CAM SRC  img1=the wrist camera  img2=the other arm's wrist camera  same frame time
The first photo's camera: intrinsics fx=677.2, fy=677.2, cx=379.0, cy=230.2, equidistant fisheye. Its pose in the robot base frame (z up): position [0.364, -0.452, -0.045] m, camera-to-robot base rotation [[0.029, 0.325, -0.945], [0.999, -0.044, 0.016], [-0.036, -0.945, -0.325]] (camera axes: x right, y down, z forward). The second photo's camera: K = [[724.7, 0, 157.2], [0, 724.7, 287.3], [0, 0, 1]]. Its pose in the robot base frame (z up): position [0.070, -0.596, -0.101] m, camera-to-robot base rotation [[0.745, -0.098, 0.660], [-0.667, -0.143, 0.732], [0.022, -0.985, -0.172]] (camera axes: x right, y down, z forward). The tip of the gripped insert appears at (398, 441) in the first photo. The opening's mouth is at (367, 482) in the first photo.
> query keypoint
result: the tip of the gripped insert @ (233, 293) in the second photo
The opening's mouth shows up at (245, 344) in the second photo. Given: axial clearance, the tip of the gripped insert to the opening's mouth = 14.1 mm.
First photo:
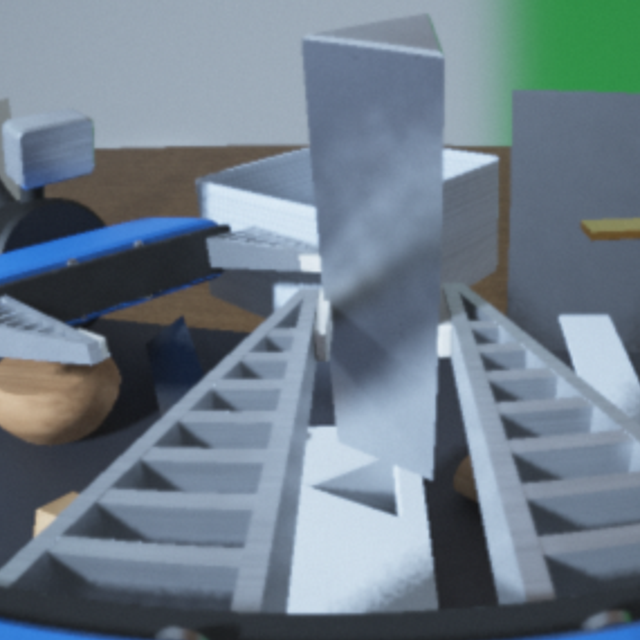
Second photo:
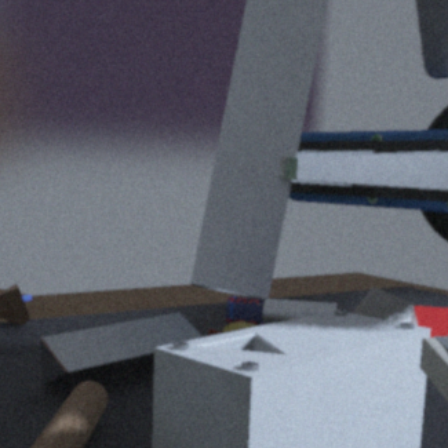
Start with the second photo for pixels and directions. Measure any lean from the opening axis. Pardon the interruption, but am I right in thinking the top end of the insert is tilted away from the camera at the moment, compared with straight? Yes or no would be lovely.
Yes
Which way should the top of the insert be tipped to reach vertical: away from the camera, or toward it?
toward
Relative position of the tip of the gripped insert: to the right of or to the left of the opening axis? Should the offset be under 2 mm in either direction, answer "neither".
Left
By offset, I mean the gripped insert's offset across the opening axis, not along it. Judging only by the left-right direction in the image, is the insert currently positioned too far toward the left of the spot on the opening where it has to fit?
Yes
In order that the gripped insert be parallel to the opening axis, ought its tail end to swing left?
Yes
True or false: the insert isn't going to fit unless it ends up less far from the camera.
True
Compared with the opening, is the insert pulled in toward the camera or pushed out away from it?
Pushed out
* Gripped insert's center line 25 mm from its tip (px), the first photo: (397, 365)
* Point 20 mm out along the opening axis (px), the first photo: (363, 417)
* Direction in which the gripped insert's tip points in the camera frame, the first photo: [0.03, 0.84, 0.54]
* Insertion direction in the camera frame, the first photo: [0.04, 0.94, 0.33]
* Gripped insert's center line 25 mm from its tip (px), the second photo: (248, 214)
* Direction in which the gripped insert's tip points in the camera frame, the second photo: [-0.19, 0.98, 0.01]
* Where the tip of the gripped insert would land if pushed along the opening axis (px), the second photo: (231, 337)
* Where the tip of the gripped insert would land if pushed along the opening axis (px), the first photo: (399, 487)
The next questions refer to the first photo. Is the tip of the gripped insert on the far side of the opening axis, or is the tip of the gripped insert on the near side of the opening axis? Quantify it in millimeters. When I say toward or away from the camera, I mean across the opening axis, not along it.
2.1 mm to the near side
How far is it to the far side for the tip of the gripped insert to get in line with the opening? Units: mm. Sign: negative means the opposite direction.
2.1
